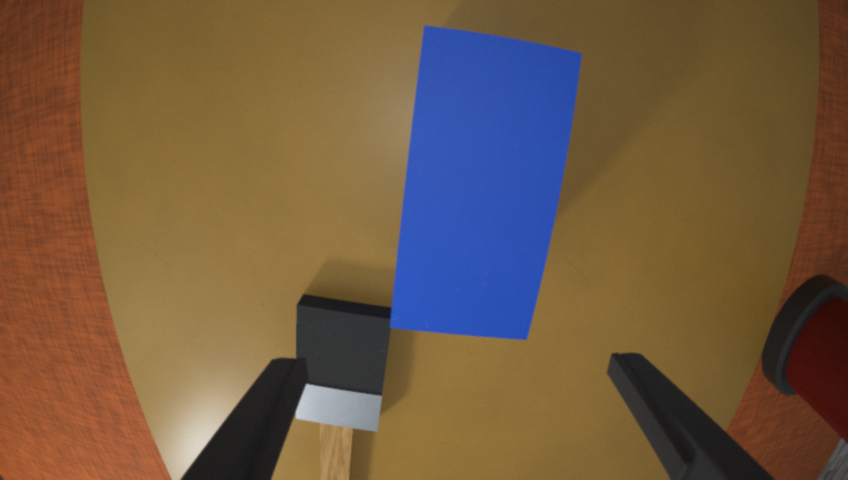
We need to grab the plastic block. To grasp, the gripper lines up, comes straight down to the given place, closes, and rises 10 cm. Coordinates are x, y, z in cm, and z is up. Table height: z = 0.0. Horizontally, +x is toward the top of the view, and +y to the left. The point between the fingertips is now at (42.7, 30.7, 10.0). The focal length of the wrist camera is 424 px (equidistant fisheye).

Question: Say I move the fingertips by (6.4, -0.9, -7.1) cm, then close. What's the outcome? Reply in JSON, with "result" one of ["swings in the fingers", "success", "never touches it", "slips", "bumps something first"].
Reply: {"result": "success"}

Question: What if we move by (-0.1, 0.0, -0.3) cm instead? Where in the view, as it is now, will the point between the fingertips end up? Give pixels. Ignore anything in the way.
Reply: (460, 365)

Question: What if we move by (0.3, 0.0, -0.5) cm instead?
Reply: (461, 346)
